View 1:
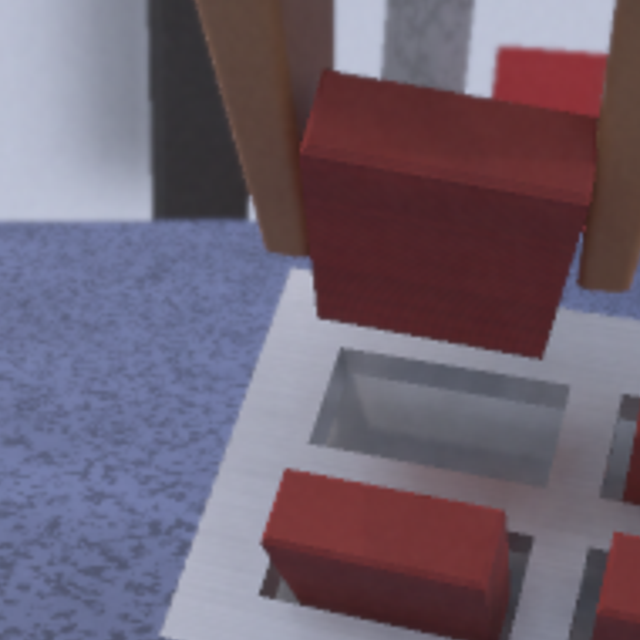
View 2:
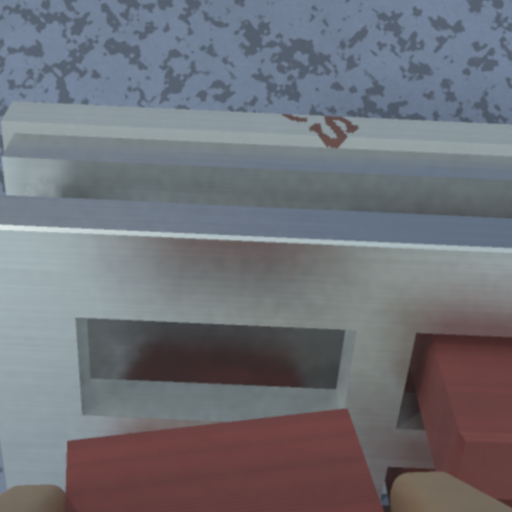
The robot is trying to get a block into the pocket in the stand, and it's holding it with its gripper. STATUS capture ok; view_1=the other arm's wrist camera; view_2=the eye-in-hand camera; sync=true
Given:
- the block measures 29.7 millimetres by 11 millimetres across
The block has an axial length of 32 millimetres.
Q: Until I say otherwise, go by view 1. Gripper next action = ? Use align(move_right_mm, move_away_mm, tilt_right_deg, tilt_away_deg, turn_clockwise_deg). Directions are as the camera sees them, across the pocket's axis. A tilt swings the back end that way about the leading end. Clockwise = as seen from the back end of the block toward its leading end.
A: align(-2.1, -5.1, -8, 5, 4)
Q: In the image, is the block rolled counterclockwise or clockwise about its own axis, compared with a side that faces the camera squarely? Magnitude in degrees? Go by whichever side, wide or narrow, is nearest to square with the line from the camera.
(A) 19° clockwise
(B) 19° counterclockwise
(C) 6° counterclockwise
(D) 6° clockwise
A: D
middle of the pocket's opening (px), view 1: (438, 414)
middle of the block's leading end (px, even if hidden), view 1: (436, 306)
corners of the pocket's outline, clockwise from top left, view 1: (340, 347), (571, 385), (546, 488), (308, 443)
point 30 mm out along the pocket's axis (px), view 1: (417, 289)
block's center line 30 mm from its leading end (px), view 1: (452, 145)
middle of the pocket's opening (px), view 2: (213, 374)
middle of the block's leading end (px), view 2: (210, 454)
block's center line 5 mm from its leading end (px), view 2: (216, 491)
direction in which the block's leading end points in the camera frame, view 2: [-0.13, -0.56, 0.82]
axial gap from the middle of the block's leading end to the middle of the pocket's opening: 19.0 mm
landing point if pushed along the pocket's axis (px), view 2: (215, 342)
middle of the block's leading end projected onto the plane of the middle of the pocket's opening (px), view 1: (448, 382)
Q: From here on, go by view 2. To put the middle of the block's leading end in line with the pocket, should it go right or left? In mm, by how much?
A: 0.0 mm
